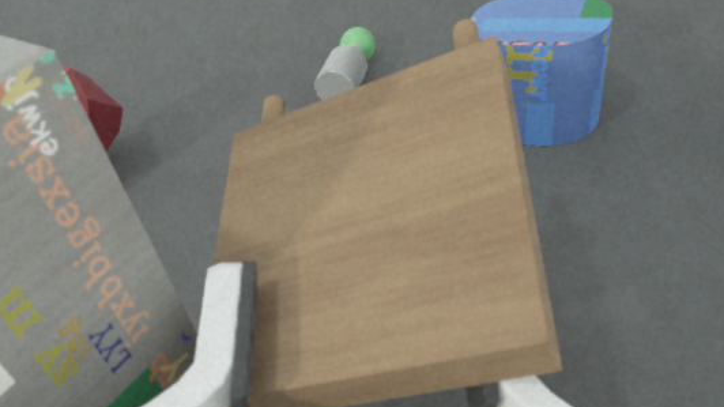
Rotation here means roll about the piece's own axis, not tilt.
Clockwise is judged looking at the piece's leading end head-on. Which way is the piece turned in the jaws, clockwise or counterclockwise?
Clockwise

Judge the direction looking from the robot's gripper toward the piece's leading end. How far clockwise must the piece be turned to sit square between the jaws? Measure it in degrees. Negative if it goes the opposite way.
30

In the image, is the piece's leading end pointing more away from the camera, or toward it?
Away

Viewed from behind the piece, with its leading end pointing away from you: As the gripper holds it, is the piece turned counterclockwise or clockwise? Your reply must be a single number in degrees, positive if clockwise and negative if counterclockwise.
-30

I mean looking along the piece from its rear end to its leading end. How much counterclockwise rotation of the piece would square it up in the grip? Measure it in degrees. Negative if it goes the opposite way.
-30
